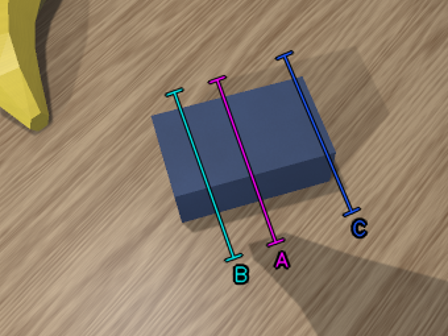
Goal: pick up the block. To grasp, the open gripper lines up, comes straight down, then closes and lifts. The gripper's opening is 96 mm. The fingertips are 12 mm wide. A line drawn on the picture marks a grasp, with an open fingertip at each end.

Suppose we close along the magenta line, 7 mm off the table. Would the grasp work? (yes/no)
yes
